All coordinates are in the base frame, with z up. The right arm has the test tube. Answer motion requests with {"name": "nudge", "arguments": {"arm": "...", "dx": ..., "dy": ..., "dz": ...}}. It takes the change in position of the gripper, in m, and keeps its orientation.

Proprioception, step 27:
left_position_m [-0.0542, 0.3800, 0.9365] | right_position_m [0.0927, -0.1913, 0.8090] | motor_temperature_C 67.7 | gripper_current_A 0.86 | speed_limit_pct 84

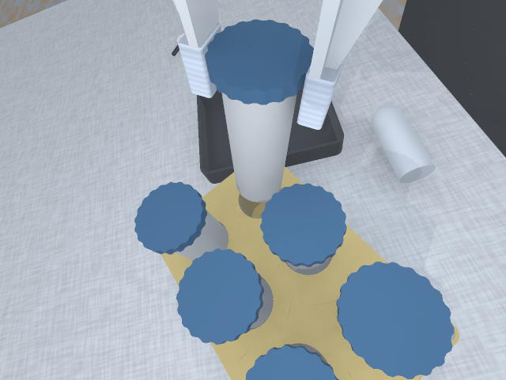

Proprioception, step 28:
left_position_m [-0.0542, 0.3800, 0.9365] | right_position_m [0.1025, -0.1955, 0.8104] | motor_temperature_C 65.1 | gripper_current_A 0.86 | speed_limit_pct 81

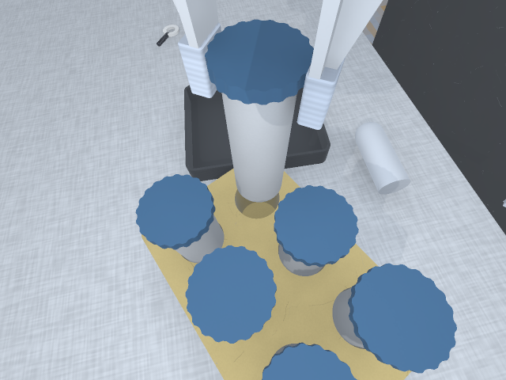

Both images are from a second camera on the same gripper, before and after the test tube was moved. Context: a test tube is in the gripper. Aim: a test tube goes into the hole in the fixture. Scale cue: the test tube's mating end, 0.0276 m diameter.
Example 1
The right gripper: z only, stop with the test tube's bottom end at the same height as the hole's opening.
{"name": "nudge", "arguments": {"arm": "right", "dx": 0.0000, "dy": 0.0000, "dz": -0.0119}}
